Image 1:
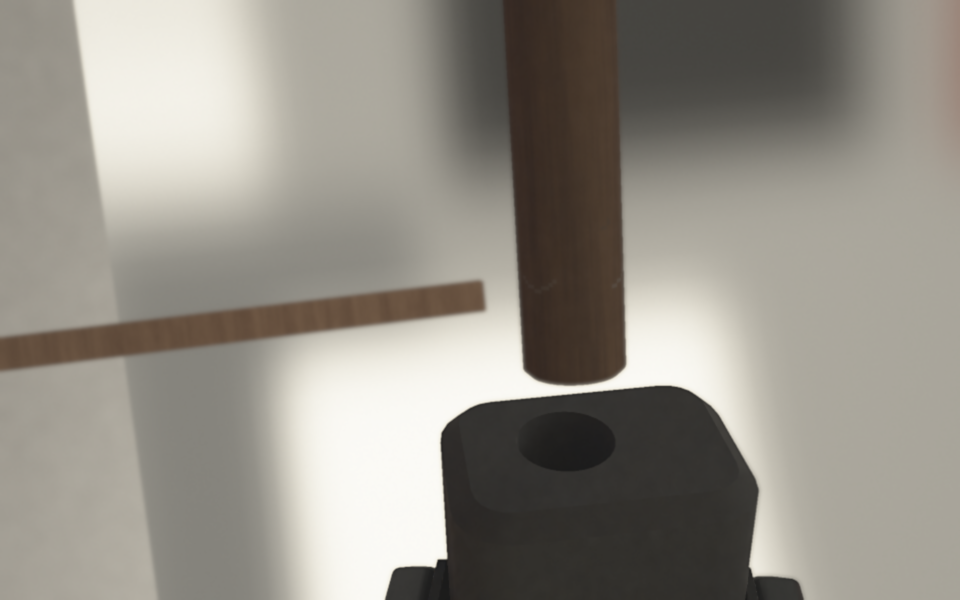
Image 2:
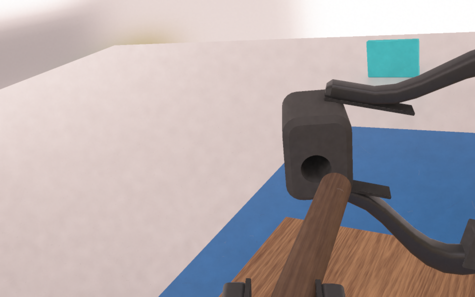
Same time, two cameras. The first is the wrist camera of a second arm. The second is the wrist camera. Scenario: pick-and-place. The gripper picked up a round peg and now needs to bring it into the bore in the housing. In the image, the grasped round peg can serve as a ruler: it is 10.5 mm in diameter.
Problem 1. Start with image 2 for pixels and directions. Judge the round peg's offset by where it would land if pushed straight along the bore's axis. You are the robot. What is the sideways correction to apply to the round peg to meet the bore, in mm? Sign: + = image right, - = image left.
-5.7 mm
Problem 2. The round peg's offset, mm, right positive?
5.7 mm
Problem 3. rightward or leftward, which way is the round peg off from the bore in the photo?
rightward
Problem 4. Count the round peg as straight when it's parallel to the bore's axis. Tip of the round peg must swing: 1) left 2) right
1
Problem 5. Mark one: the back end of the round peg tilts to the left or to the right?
left
